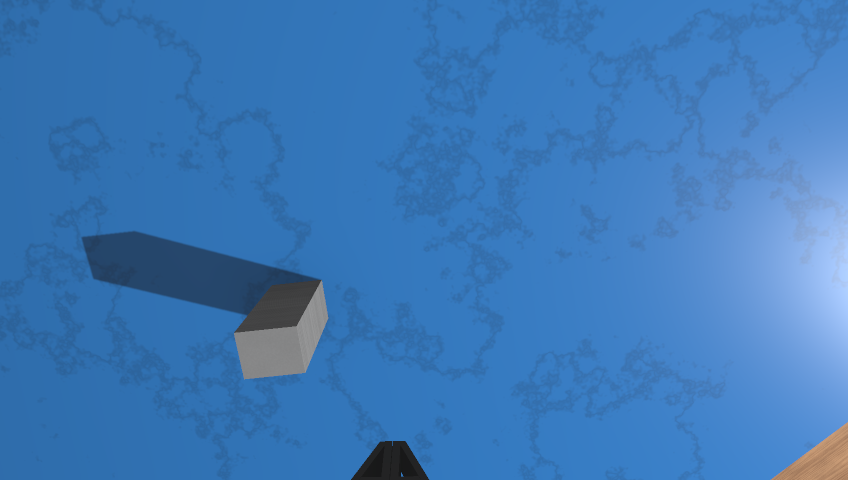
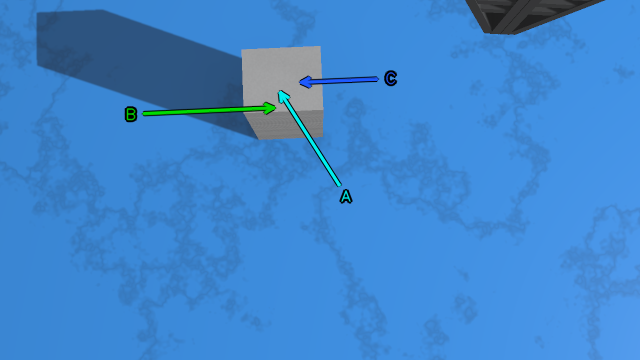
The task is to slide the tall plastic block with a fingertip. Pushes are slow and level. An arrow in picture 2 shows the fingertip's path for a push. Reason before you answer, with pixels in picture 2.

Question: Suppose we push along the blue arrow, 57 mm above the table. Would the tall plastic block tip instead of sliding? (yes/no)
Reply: Center of mass: (286, 97)
Path: (376, 79) to (301, 82)
The push is 57 mm up, and the edge of the base is 14 mm past the center of mass.
Tipping takes table friction over about 0.2, and most tables have more.
Answer: yes
